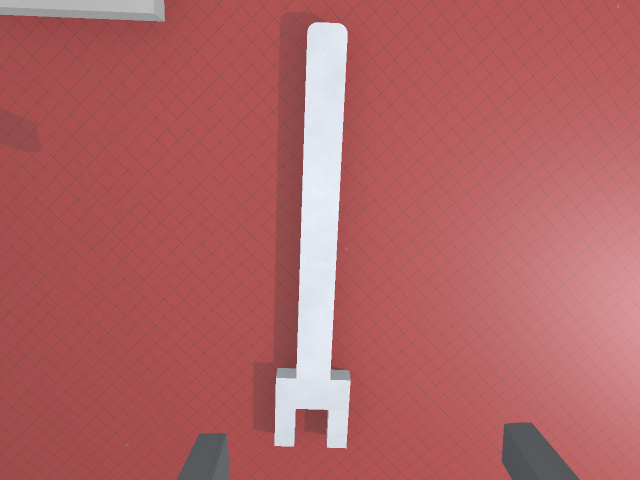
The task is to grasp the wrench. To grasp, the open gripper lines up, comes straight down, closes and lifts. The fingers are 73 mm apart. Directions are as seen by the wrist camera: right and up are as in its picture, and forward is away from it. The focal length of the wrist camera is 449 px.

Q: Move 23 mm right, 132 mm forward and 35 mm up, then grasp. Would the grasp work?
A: No.

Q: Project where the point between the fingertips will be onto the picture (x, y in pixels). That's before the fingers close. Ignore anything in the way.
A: (382, 276)

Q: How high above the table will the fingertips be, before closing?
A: 8 mm
